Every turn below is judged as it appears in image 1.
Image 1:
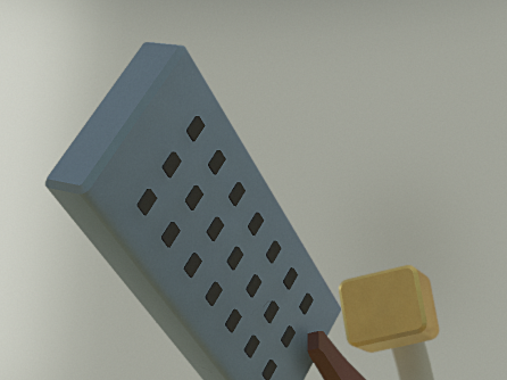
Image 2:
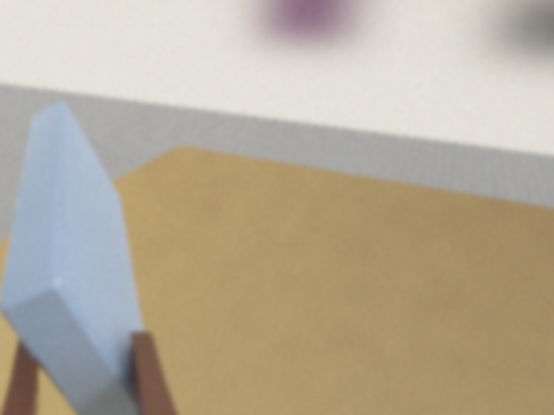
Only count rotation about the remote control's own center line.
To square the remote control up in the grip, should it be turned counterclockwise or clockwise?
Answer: Counterclockwise
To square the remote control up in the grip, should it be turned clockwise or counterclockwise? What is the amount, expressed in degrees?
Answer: Counterclockwise, 29 deg
